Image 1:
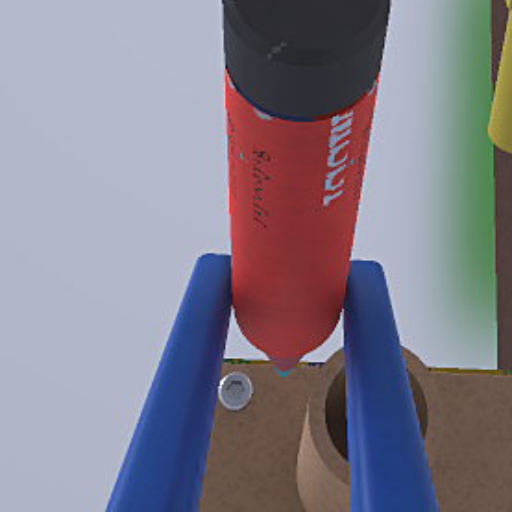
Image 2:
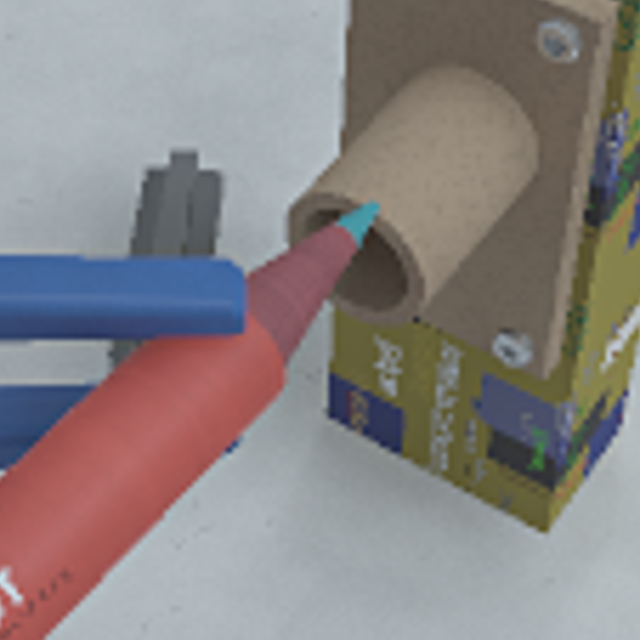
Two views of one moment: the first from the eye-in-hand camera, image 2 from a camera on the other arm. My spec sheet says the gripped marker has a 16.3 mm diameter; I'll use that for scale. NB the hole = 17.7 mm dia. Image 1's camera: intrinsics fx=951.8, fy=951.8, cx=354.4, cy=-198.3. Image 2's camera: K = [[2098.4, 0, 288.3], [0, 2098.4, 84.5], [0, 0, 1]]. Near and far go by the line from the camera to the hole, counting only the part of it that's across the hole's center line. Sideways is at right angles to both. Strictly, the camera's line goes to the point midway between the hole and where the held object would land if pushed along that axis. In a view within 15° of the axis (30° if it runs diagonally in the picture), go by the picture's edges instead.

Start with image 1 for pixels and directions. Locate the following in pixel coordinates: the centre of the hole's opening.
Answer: x=376, y=412
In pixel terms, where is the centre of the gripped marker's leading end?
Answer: x=283, y=372
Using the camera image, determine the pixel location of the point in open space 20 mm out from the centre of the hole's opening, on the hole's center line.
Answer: x=391, y=367
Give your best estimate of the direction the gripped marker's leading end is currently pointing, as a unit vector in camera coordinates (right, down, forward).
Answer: [-0.07, 0.74, 0.66]
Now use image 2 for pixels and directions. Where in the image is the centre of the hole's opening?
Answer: x=353, y=260
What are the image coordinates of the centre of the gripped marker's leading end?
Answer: x=374, y=205
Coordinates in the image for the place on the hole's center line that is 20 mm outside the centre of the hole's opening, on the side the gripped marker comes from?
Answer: x=273, y=350
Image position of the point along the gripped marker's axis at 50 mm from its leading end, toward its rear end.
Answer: x=139, y=440
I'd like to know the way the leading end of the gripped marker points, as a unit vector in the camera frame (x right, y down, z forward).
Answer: [0.58, -0.52, 0.63]
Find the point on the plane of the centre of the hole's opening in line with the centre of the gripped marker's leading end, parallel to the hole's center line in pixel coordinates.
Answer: x=387, y=191
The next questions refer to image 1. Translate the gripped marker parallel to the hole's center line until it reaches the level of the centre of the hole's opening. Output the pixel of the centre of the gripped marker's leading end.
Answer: x=282, y=378
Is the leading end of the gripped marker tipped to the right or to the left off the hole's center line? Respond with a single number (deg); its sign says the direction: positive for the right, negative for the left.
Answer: 1
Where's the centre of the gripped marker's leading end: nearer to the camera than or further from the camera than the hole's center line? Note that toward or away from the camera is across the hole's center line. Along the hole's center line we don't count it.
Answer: further
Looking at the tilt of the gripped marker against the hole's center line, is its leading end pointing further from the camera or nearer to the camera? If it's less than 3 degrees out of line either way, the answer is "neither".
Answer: neither
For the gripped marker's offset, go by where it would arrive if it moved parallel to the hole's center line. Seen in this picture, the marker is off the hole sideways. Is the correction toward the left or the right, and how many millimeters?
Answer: Toward the right, 16.8 mm
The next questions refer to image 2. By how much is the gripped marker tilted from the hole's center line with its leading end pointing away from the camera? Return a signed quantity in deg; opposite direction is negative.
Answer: 1
